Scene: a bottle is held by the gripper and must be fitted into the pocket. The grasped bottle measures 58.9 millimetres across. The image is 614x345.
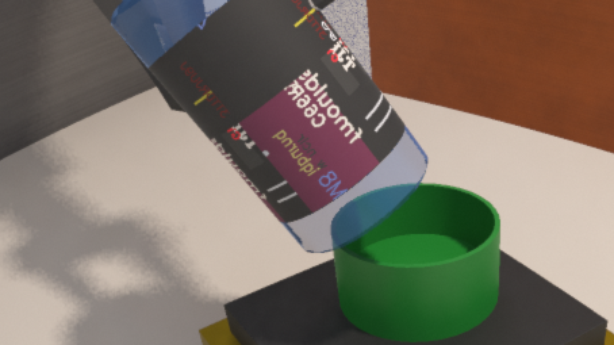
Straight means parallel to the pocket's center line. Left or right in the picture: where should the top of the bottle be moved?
Right
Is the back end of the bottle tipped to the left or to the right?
left
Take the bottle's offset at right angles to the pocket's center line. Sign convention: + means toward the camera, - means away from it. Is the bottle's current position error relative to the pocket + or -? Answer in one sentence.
The error is +.
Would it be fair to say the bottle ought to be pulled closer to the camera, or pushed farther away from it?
pushed
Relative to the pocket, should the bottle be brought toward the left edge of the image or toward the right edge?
It should be brought toward the right edge.
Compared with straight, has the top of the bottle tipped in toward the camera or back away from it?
It has tipped 6 degrees back away from the camera.
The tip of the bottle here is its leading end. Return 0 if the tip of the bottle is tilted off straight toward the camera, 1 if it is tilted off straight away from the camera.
0
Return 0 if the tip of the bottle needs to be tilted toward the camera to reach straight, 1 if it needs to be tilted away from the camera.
1
